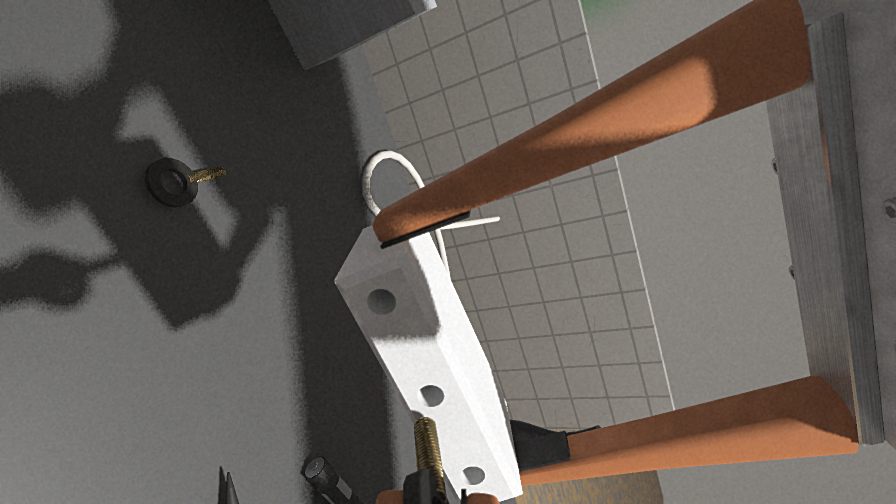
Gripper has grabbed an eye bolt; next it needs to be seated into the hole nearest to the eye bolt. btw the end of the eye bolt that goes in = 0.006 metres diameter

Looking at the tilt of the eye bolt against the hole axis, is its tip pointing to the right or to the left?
Left
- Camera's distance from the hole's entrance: 12.4 cm
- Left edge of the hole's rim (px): (417, 395)
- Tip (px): (424, 425)
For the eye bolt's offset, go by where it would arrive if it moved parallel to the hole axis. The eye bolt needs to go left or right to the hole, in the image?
Right
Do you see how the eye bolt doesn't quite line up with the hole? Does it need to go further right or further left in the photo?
It needs to go further right.
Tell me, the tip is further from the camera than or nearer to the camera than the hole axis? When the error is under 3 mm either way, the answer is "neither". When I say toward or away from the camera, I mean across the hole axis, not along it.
Further
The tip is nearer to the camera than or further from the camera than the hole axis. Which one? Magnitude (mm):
Further, 8 mm
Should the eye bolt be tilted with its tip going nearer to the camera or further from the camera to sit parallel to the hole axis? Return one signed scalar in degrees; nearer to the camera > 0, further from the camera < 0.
0
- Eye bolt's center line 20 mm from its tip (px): (432, 490)
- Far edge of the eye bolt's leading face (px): (424, 434)
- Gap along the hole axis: 2 mm
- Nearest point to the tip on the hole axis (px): (430, 401)
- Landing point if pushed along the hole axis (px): (425, 419)
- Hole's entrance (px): (430, 396)
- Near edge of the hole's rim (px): (431, 384)
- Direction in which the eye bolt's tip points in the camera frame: [-0.13, -0.36, 0.92]
